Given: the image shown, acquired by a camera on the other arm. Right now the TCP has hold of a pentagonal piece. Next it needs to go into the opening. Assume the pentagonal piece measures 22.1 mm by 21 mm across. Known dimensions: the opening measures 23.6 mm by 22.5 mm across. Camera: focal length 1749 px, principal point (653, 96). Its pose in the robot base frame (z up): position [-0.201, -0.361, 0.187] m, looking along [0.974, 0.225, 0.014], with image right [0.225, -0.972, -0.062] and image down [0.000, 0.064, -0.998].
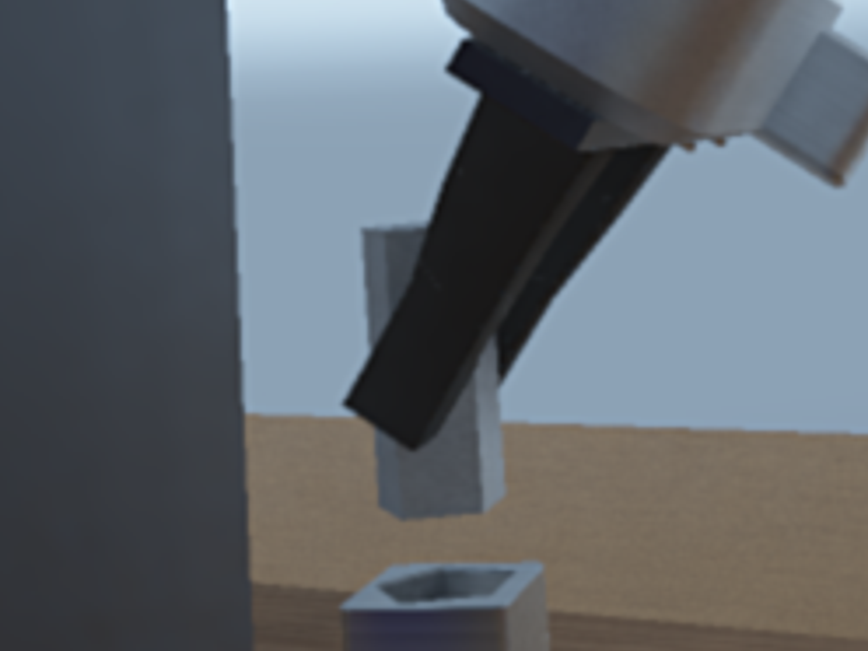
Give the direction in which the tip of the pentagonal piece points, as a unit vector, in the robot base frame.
[0.00, 0.00, -1.00]
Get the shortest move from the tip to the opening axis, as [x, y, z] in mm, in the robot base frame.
[-0.3, 0.2, 0.0]
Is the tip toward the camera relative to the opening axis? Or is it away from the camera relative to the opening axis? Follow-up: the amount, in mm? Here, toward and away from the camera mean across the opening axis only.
Hard to tell from this view: probably between 2 mm toward and 9 mm away. I'd look again from closer, or from another side.
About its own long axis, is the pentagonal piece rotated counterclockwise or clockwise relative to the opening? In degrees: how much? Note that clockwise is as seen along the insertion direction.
0°
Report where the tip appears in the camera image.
(442, 505)
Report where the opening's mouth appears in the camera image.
(445, 583)
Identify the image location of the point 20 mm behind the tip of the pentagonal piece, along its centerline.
(435, 389)
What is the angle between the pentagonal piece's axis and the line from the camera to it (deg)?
78°
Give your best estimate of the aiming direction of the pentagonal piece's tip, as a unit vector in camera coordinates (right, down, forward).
[0.06, 1.00, -0.01]
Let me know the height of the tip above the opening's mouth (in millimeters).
13 mm
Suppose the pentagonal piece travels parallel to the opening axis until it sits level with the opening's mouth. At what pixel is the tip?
(447, 583)
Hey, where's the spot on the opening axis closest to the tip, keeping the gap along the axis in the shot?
(440, 505)
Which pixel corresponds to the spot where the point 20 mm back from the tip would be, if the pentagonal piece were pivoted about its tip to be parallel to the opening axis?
(435, 389)
